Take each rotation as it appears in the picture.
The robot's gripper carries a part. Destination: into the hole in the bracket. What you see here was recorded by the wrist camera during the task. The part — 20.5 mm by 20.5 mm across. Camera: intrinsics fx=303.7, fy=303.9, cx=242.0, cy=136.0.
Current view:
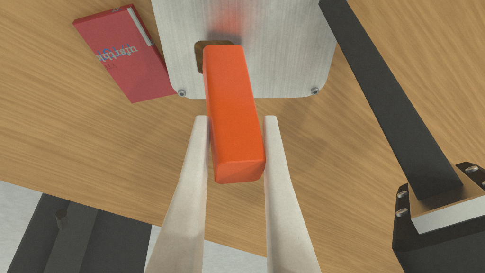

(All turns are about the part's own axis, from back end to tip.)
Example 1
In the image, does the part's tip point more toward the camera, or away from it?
away
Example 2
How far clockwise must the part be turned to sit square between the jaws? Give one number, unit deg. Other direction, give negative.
-8
